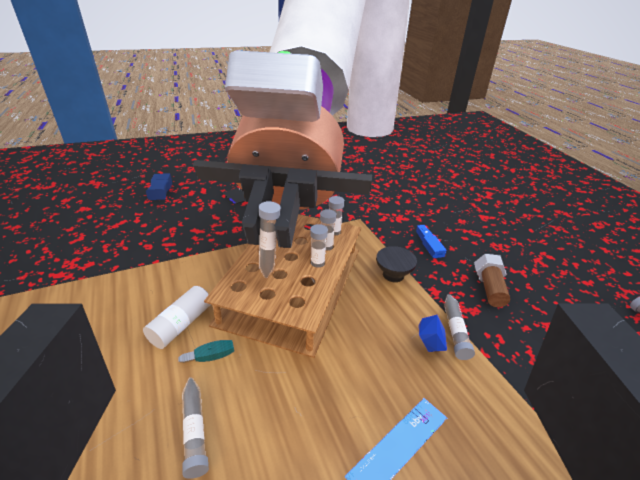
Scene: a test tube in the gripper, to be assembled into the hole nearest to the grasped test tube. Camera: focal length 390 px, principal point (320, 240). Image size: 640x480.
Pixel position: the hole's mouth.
(267, 293)
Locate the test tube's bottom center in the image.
(266, 277)
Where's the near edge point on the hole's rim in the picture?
(267, 298)
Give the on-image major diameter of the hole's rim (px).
16
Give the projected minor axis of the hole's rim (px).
11
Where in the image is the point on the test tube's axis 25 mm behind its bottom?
(267, 249)
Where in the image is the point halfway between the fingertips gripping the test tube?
(266, 237)
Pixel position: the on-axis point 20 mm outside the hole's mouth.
(265, 272)
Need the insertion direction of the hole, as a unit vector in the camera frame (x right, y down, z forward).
[-0.03, 0.81, 0.59]
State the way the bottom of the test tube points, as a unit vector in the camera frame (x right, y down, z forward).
[-0.12, 0.80, 0.59]
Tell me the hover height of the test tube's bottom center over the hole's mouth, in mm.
16.0
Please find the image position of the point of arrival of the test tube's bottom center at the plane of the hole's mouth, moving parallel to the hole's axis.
(267, 293)
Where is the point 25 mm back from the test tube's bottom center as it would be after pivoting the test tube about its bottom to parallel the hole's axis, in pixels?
(264, 249)
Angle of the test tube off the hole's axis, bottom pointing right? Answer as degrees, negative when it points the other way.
-5.1
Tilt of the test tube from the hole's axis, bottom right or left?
Left
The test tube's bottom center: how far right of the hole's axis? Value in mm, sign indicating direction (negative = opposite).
0.0
